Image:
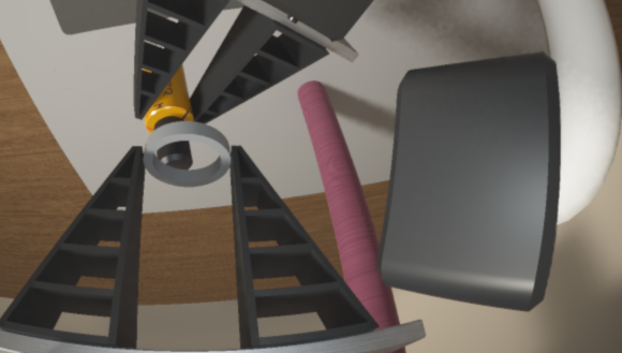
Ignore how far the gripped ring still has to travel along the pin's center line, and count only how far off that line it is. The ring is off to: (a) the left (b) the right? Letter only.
b

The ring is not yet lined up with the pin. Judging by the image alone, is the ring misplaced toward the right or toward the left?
Toward the right

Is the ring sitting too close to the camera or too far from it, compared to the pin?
Too close

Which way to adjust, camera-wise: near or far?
Far.

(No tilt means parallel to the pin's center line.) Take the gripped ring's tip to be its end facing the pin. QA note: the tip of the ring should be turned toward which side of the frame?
Left

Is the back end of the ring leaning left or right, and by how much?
Left, 8.9°

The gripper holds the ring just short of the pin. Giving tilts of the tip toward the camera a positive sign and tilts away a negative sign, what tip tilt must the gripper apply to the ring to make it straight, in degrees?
+3.8°

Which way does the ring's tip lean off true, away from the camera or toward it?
Away
